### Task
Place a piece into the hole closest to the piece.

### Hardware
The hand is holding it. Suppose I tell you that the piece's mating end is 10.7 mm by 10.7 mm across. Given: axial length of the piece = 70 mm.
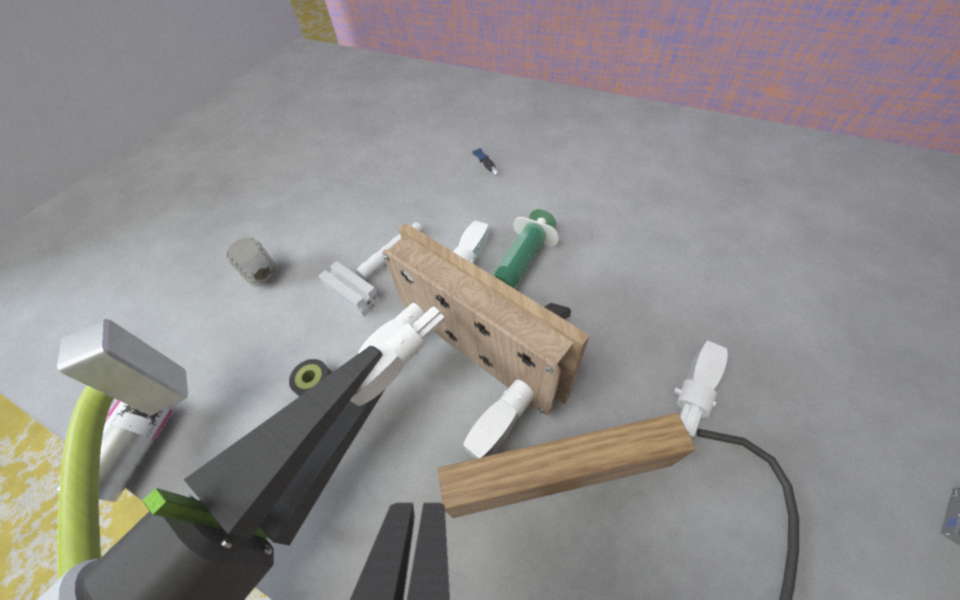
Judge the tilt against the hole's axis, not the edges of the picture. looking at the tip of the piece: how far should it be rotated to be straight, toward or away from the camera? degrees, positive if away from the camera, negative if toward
+11°
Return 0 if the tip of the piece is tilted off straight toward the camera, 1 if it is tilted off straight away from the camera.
0
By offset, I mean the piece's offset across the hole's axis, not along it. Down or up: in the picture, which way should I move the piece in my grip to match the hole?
up
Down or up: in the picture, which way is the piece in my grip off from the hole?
down
